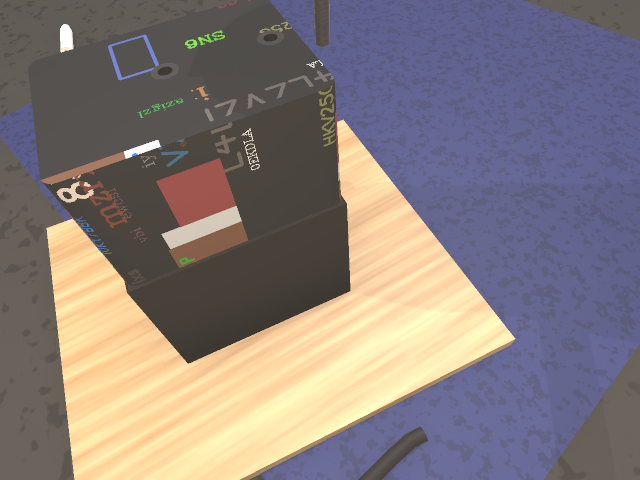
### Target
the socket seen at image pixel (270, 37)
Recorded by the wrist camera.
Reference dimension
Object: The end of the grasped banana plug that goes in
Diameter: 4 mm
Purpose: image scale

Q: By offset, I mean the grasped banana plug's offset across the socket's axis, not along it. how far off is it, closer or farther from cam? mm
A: closer, 7.1 mm
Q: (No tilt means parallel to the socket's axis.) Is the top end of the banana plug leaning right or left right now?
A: Right
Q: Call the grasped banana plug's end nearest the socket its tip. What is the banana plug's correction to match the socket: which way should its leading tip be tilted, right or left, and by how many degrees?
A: Right, 3 degrees
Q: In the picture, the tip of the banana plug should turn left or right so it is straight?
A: right
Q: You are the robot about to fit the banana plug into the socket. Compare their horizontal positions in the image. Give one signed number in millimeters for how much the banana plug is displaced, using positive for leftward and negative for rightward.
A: -14.4 mm
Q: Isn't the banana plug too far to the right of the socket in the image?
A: Yes
